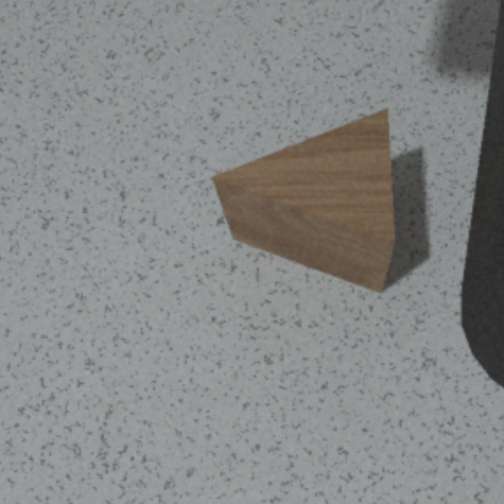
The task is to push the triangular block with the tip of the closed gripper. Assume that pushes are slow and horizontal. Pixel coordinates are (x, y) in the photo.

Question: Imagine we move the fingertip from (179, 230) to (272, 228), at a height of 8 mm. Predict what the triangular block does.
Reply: It slides along with almost no turn.
